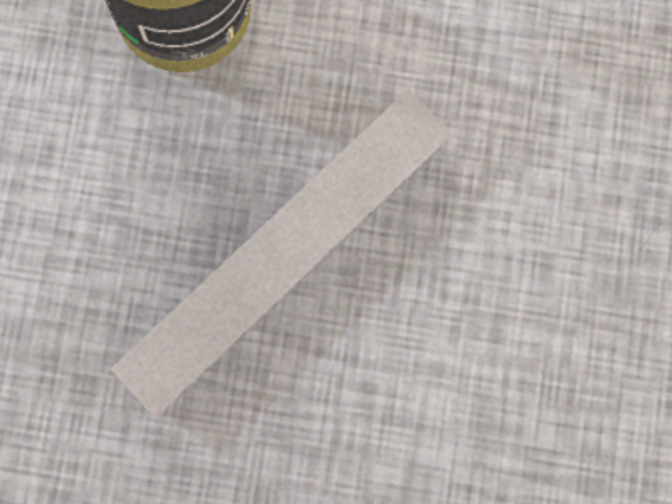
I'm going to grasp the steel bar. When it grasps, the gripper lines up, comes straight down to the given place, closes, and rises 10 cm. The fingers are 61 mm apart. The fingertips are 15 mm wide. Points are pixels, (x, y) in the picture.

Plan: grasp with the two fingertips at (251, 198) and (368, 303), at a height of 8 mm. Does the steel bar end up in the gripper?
Yes.
